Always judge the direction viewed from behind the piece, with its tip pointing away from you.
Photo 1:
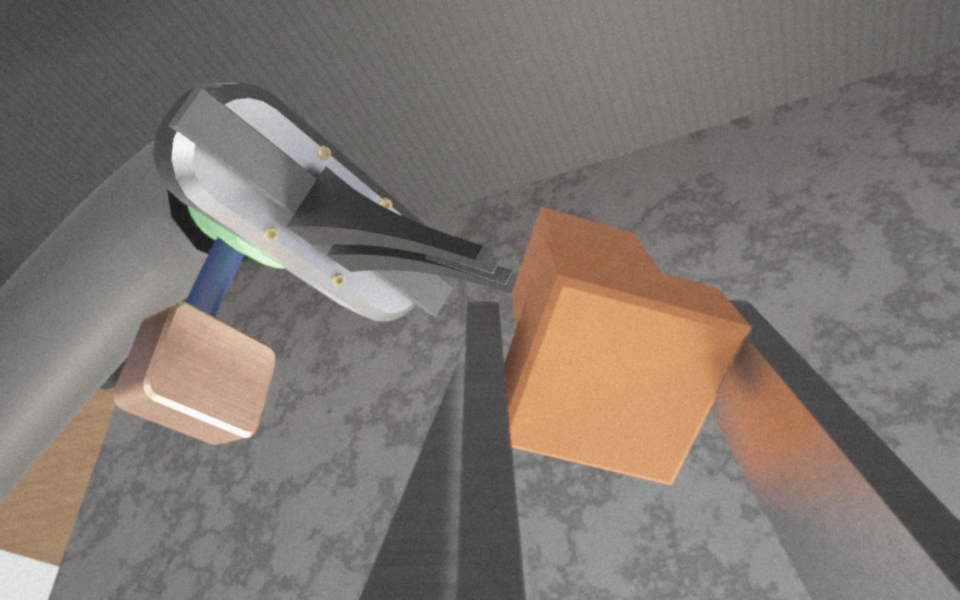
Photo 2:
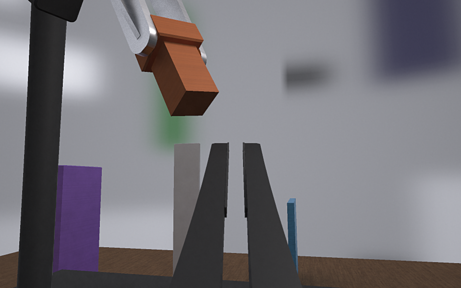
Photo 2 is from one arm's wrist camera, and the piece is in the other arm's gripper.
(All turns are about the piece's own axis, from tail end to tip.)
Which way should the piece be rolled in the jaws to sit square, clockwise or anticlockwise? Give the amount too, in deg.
Anticlockwise, 16°

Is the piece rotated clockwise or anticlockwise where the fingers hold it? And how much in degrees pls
Clockwise, 16°
